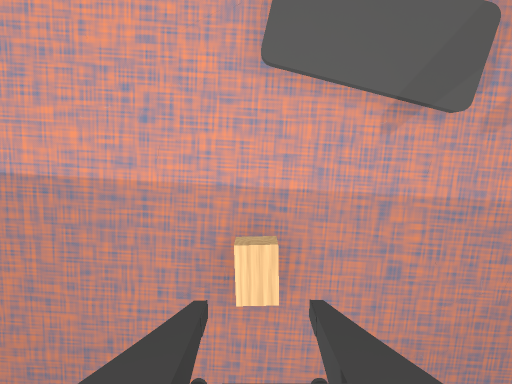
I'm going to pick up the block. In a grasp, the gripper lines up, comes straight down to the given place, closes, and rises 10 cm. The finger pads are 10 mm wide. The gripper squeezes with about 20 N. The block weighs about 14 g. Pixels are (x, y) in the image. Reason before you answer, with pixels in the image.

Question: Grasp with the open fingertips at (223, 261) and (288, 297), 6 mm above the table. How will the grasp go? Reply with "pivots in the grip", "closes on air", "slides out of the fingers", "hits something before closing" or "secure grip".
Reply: Way in: clear.
The fingers overlap it by 13 mm from their tips.
Width at the pads: 37 mm
Once gripped, the pads press on it about 10° from head-on.
Weight: about 14 g
Center of mass: (256, 270), 9 mm horizontally from the middle of where it's gripped
The pads can hold that.
Answer: secure grip
